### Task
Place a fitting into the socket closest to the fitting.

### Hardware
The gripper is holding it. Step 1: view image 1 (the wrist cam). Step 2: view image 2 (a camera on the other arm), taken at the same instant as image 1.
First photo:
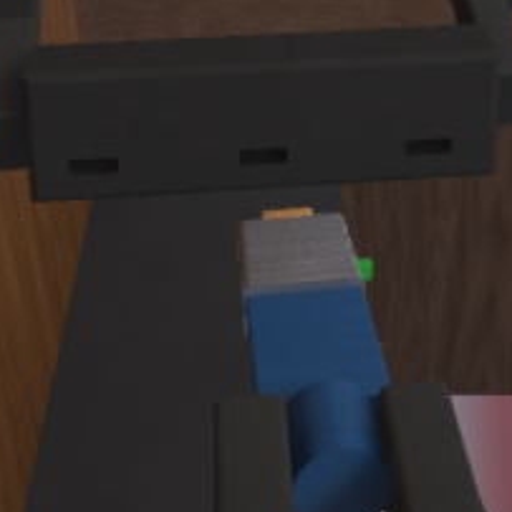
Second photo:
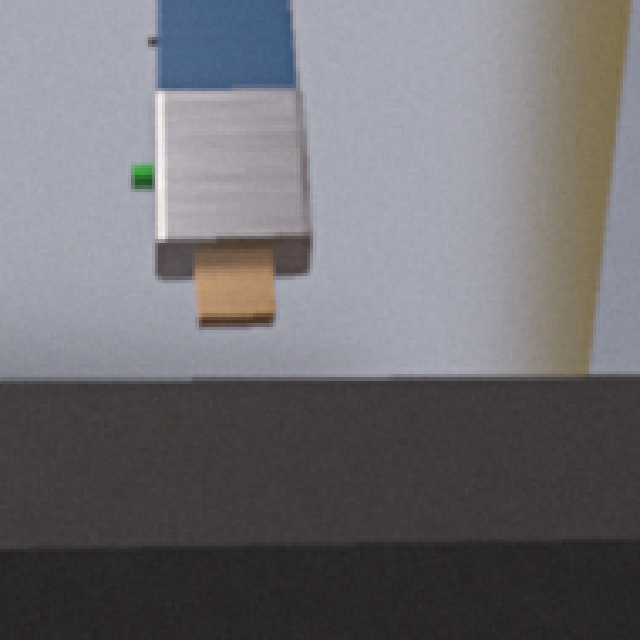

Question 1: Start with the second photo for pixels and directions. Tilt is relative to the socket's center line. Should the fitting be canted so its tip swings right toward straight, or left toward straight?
Left
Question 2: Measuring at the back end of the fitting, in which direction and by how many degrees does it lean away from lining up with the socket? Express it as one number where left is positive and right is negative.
+2°
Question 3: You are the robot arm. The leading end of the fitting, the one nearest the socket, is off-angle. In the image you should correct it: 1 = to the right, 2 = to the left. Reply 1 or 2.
2
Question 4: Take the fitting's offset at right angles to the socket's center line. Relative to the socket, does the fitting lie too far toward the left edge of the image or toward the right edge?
It lies too far toward the left edge.
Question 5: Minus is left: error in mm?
-3.3 mm
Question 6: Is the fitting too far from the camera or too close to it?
Too far from the camera, by 2.3 mm.
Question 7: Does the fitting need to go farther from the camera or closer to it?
Closer to the camera, by 2.3 mm.
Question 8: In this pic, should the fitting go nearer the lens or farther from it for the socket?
Nearer
